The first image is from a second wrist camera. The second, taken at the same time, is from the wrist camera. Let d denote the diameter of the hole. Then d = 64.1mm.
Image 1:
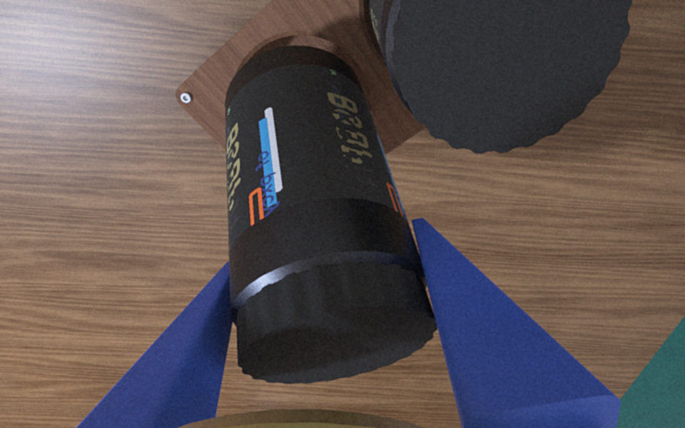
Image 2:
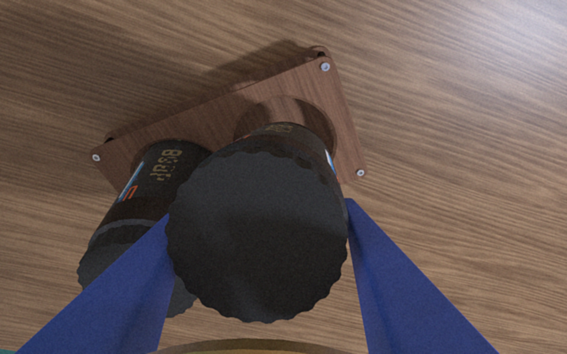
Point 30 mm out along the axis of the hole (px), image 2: (283, 172)
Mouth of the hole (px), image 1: (304, 108)
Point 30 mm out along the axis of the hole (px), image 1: (298, 133)
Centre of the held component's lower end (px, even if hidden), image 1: (295, 106)
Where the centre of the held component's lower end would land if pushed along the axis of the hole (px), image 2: (283, 156)
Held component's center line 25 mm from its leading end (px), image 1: (302, 146)
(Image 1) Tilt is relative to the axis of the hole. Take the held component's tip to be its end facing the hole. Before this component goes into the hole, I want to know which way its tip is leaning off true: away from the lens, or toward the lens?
Toward the lens
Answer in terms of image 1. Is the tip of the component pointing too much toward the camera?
Yes
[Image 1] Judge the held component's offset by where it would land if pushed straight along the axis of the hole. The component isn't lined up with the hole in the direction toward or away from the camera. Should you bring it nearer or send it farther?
Farther
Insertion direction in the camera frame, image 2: [-0.01, -0.56, 0.83]
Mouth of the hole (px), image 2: (283, 146)
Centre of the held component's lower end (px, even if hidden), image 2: (284, 170)
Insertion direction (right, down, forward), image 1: [-0.01, -0.56, 0.83]
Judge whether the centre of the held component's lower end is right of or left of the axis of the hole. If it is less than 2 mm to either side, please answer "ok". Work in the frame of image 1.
Left
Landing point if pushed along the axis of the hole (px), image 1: (298, 93)
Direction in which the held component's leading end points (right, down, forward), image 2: [0.08, -0.23, 0.97]
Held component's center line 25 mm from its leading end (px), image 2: (280, 179)
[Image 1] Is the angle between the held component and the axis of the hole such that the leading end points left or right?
Left
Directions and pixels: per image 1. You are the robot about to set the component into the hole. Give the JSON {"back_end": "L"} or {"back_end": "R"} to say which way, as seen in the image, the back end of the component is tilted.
{"back_end": "R"}
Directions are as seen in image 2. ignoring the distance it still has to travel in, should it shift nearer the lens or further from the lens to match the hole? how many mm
nearer the lens, 7.1 mm
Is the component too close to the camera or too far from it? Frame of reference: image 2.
Too far
